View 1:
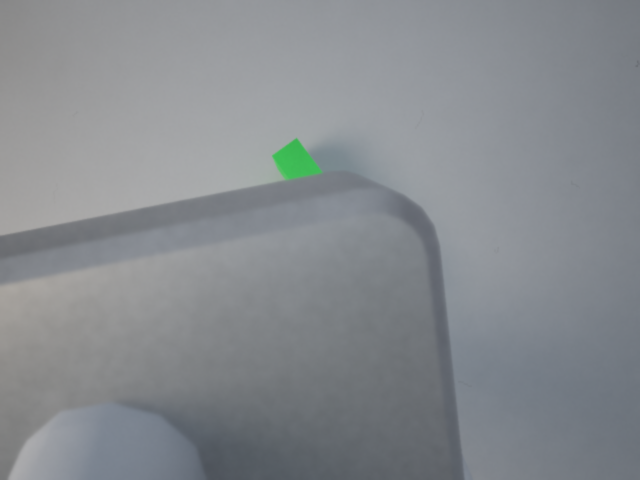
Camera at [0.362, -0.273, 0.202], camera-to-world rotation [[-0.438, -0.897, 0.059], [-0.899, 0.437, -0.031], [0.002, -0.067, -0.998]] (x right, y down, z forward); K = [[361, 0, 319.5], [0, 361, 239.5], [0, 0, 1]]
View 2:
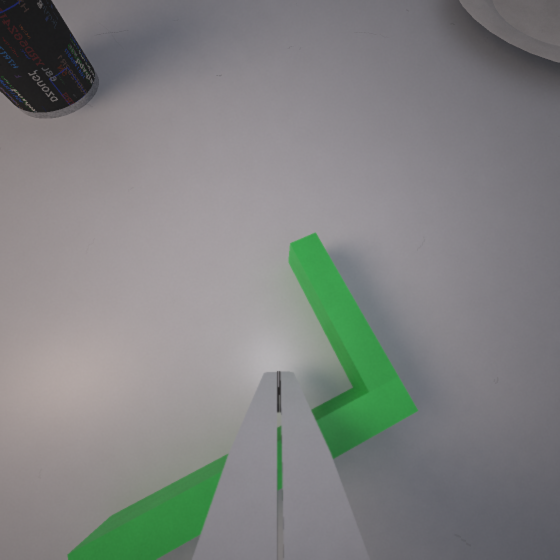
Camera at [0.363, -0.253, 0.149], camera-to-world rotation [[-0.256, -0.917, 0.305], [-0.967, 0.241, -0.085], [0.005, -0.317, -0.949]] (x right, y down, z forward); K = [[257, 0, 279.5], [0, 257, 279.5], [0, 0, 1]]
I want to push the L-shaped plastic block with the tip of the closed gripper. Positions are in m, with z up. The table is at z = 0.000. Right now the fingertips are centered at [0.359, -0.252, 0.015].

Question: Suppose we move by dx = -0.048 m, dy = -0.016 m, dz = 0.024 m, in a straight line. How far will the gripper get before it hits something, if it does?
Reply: About 0.013 m
